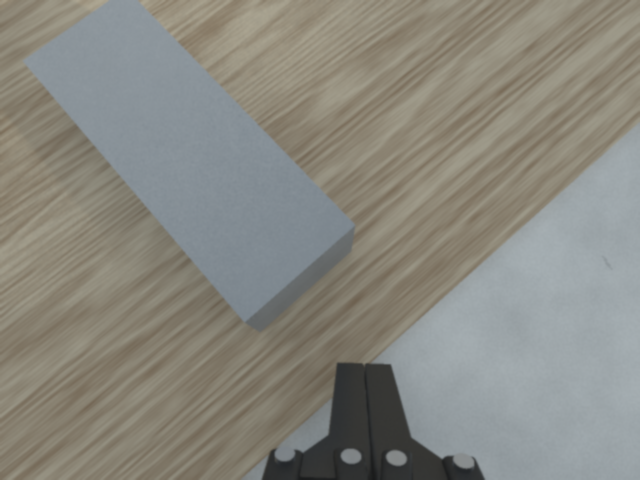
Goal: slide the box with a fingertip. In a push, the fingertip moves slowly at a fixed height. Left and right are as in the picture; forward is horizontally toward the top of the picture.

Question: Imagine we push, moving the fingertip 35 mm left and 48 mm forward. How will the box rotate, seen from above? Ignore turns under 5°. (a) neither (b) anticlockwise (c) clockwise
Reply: a

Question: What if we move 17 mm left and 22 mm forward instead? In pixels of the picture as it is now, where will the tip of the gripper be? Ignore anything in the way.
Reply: (309, 323)

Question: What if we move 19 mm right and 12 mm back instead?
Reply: (426, 434)
